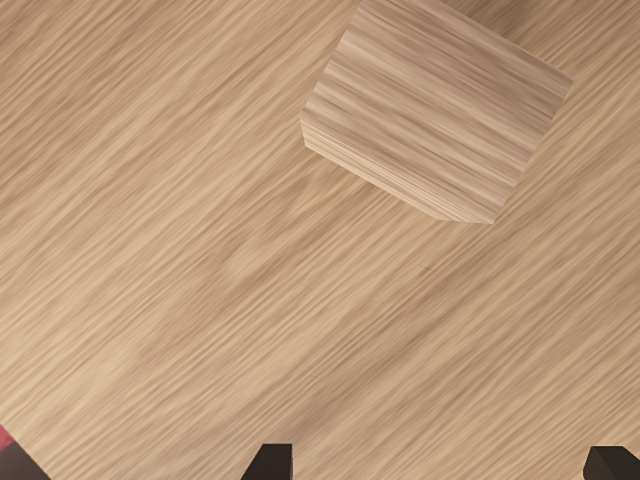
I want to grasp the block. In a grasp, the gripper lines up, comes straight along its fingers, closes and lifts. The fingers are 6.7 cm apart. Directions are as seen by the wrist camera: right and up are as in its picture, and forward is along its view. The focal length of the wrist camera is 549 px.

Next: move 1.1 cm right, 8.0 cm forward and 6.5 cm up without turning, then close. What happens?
It slips out as the fingers close.

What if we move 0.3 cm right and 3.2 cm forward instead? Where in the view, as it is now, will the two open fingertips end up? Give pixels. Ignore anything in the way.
(308, 412) and (542, 413)

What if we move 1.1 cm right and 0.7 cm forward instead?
(338, 444) and (617, 446)
